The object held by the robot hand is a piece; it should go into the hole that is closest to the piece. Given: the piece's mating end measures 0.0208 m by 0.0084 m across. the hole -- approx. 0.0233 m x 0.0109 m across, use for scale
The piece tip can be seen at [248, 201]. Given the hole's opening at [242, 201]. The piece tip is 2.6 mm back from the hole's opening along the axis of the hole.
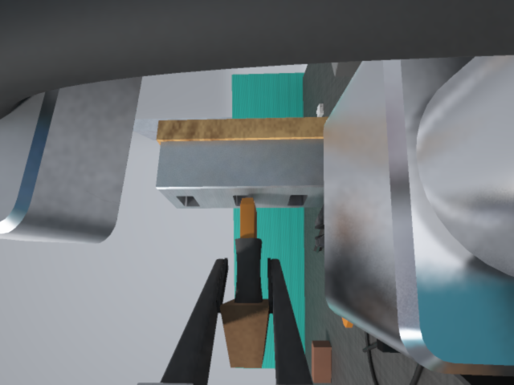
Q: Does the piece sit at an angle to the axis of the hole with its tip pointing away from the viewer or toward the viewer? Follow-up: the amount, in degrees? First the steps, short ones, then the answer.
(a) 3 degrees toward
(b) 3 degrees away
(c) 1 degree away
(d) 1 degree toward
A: If it were straight, the piece would be seen about 72° from end-on
It's seen about 75° from end-on
Its rear end leans 75 - 72 = 3° away from the viewer, so its tip points toward the viewer
Final answer: a
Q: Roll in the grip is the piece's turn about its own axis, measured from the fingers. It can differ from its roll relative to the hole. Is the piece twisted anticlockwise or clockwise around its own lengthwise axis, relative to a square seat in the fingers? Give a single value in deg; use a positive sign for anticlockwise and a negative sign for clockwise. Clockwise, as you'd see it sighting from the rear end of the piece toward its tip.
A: 3
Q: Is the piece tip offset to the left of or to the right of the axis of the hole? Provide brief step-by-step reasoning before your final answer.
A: Tip at [248, 201], hole at [242, 201]
Gap along the axis ≈ 2.6 mm
Pushed straight in, it lands at [248, 197]
Its miss has a component of 6.3 px to the right
Scale that way ≈ 1.56 px/mm
Offset = 6.3 / 1.56 = 4.0 mm
Final answer: Right
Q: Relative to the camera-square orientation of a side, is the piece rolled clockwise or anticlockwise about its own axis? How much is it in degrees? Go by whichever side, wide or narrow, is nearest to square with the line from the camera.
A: Anticlockwise, 6 degrees
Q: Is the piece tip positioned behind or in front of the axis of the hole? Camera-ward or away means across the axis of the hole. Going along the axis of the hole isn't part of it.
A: In front
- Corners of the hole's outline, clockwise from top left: [232, 195], [250, 195], [251, 206], [235, 206]
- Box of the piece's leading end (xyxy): [242, 197, 255, 204]
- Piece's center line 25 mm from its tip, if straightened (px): [248, 240]
